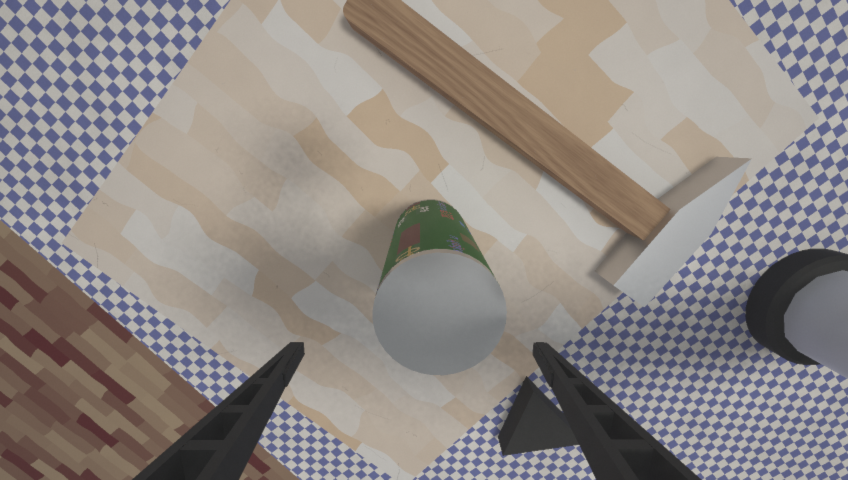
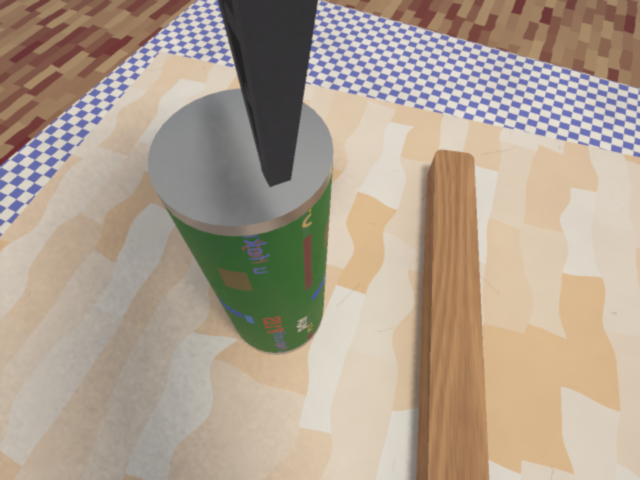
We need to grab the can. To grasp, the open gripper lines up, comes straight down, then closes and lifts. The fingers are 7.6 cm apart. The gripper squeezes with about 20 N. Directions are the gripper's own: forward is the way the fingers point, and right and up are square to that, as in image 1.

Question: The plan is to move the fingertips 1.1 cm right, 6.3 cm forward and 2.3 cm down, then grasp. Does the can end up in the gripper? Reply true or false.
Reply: false
